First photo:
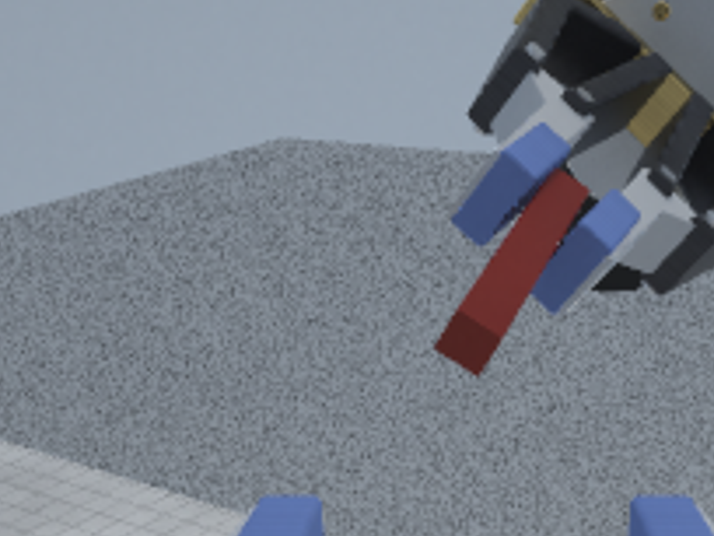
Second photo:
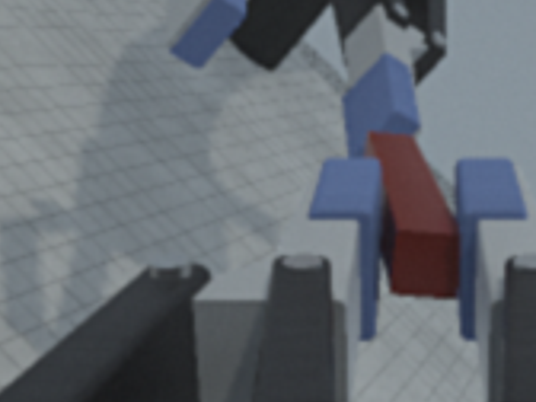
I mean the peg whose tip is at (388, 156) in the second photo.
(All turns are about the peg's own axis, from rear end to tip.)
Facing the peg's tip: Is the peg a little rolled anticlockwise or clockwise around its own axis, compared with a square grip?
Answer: Anticlockwise
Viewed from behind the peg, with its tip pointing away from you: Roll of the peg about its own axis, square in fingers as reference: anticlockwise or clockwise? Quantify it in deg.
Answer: Clockwise, 7°
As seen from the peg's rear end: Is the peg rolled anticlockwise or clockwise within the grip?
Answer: Clockwise
